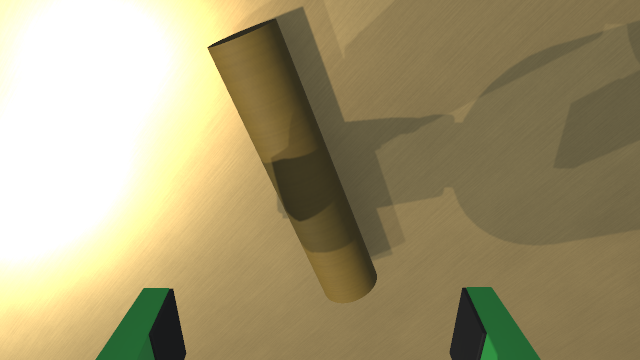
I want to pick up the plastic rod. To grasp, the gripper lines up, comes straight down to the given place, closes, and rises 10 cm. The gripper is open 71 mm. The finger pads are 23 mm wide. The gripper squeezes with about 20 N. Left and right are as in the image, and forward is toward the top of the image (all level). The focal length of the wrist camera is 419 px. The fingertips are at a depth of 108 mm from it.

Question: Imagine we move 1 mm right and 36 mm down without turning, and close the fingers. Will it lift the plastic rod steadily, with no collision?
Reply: No
